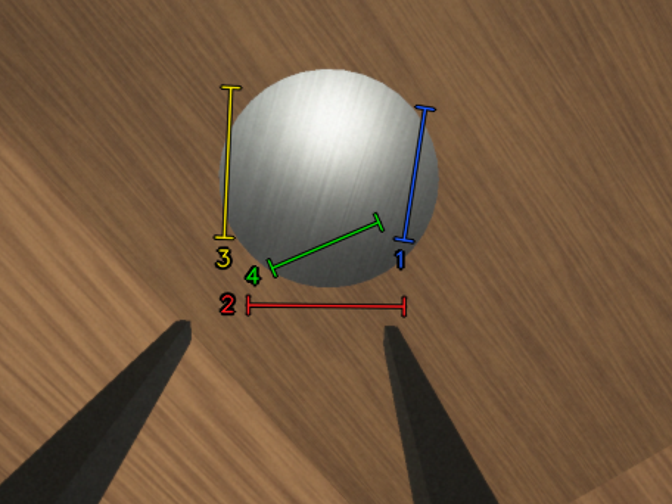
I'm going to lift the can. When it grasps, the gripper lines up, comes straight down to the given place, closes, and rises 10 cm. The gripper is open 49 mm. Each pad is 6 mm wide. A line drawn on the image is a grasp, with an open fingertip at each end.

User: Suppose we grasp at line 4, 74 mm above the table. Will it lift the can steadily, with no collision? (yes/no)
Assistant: no
